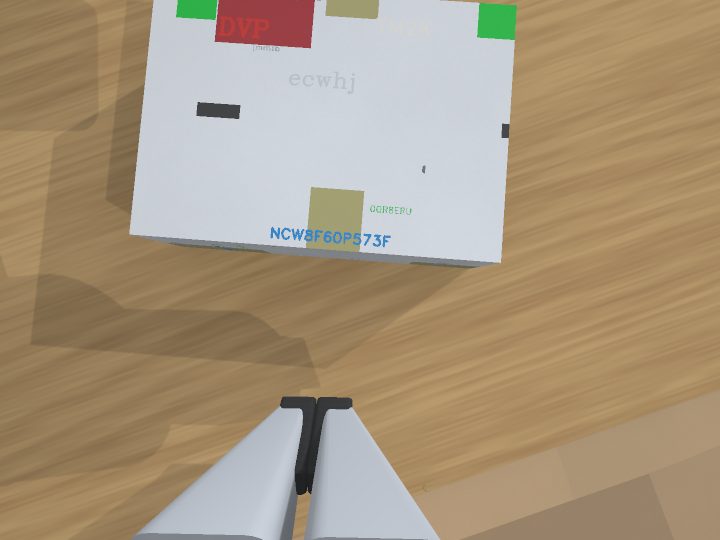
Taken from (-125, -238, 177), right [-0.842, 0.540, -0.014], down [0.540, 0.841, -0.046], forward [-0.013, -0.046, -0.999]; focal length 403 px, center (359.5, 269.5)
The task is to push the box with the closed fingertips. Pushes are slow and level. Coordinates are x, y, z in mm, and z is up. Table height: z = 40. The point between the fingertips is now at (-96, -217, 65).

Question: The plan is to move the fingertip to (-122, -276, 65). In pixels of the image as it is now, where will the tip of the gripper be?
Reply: (283, 177)

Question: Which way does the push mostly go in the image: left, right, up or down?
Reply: up

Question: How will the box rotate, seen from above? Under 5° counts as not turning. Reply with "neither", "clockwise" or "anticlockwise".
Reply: clockwise
